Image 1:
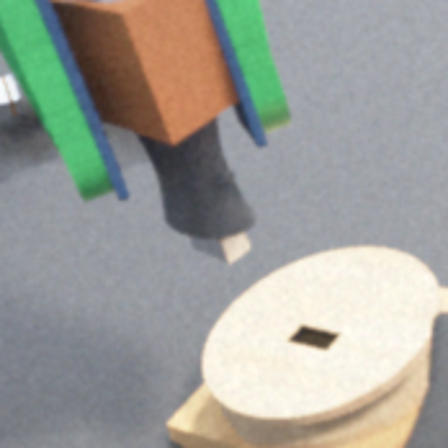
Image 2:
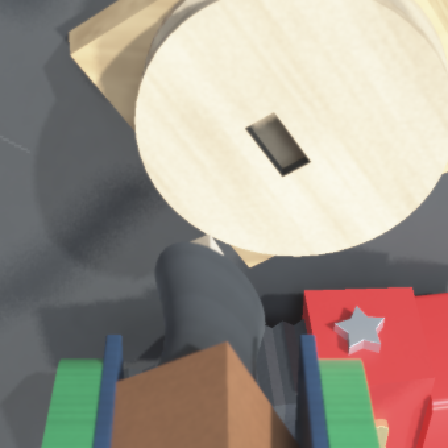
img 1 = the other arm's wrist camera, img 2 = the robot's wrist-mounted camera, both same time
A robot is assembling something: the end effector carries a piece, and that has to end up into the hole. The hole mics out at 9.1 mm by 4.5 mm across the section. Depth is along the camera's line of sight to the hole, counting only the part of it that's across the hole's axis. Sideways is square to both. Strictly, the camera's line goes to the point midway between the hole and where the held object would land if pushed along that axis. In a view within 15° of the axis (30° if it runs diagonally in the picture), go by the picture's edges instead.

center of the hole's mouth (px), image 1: [313, 337]
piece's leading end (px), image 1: [222, 249]
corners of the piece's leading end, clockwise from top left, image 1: [195, 249], [214, 235], [249, 248], [229, 263]
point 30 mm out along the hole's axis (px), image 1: [248, 191]
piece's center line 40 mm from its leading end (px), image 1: [129, 9]
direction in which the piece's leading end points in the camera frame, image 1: [0.20, 0.82, 0.54]
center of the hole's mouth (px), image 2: [278, 145]
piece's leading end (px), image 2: [211, 265]
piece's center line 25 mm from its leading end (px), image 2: [211, 425]
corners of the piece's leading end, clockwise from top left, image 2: [179, 246], [209, 233], [242, 283], [212, 294]
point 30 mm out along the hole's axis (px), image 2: [271, 296]
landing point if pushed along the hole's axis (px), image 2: [223, 150]
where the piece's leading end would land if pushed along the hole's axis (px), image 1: [275, 361]

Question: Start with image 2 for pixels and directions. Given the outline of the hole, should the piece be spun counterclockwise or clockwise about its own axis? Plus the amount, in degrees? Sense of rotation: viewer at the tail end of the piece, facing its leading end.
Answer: counterclockwise, 8 degrees

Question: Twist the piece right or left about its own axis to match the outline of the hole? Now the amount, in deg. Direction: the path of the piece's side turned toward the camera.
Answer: left, 8 degrees

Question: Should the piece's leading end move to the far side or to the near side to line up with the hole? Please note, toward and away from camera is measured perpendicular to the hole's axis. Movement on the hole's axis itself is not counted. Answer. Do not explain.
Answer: near side

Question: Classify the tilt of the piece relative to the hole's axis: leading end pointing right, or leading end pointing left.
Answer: left

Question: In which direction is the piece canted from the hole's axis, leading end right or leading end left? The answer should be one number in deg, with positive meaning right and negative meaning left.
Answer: -4

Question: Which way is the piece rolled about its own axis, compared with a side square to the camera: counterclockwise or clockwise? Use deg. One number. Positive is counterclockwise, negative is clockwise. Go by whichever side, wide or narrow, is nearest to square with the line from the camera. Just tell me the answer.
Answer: +27

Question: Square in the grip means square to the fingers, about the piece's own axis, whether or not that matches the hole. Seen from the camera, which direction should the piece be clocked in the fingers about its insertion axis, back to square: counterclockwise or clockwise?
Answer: clockwise

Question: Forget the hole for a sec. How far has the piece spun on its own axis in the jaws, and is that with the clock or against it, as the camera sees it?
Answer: 27 degrees against the clock

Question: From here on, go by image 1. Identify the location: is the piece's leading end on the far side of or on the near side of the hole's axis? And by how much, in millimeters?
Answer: near side, 1.4 mm

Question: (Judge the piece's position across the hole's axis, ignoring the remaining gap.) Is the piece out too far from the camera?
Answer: No
